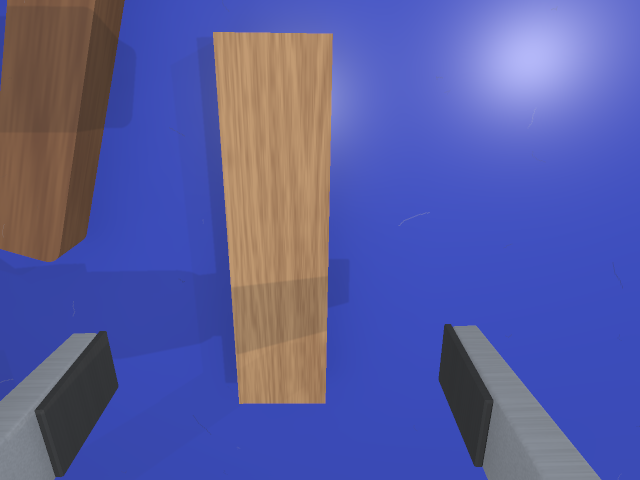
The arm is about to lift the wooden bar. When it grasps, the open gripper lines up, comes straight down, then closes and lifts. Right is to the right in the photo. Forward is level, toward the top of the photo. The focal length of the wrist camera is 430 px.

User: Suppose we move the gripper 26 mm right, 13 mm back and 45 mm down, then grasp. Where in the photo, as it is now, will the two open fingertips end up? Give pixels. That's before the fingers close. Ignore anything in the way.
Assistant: (241, 312) and (470, 307)

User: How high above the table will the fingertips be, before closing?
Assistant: 7 mm

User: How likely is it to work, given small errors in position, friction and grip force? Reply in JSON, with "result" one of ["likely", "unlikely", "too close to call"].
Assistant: {"result": "too close to call"}

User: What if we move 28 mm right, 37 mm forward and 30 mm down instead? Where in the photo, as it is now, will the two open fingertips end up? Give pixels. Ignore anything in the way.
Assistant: (231, 192) and (519, 188)

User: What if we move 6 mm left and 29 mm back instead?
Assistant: (111, 442) and (410, 435)

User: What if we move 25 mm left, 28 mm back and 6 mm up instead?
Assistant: (29, 459) and (347, 451)

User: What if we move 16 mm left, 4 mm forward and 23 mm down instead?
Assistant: (90, 300) and (369, 295)

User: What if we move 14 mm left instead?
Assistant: (59, 359) and (388, 352)
